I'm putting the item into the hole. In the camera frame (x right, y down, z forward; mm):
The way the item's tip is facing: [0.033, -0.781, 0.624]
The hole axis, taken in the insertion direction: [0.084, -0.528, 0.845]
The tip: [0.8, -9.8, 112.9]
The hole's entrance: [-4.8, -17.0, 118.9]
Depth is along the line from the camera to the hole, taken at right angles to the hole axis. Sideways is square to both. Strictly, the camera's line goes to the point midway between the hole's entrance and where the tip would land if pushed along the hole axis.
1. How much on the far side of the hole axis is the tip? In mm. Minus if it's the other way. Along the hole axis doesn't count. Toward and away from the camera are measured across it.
+1.5

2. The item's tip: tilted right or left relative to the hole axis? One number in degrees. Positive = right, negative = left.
-6.7

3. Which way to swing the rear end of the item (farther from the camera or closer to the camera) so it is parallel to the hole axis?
closer

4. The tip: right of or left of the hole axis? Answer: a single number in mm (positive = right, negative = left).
+6.7
